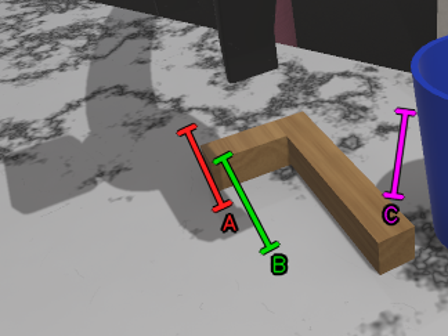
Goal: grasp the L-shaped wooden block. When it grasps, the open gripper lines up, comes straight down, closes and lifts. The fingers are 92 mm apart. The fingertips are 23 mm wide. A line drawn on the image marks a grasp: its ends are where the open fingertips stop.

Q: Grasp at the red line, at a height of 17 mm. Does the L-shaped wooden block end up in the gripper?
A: Yes.
